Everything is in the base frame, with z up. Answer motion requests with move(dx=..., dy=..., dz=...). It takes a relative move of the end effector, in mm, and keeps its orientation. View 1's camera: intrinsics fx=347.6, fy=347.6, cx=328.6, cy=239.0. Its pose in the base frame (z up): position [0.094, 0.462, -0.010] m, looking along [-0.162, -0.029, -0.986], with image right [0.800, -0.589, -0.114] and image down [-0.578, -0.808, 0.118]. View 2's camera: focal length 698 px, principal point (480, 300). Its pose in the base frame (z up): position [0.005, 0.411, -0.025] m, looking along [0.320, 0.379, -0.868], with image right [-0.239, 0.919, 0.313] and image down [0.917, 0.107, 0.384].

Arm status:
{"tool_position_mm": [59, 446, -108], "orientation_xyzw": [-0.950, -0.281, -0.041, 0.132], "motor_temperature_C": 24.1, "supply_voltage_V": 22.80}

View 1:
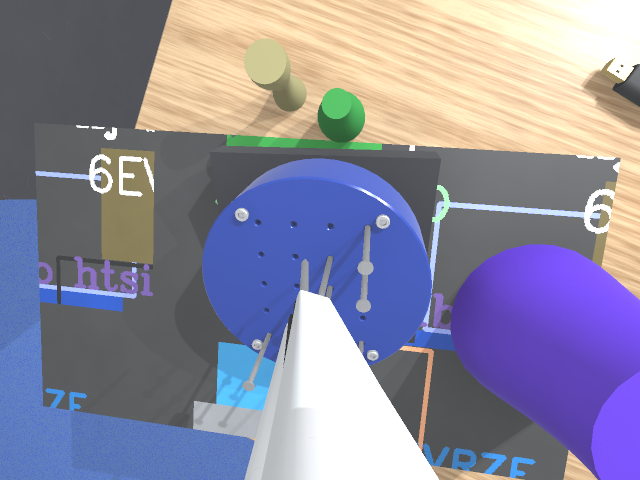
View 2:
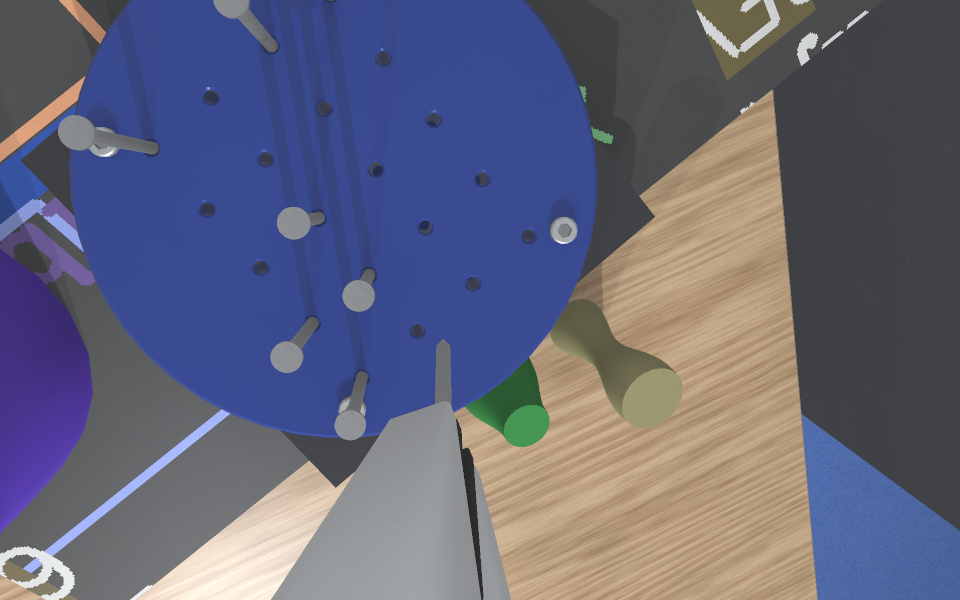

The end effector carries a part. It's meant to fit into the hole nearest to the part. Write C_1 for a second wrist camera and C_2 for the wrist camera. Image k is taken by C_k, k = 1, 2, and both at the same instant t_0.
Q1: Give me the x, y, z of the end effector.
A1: [59, 446, -108]

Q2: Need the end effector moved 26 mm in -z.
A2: move(dx=0, dy=0, dz=-26)

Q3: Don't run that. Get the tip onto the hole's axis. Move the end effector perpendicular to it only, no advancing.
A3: move(dx=5, dy=-4, dz=0)
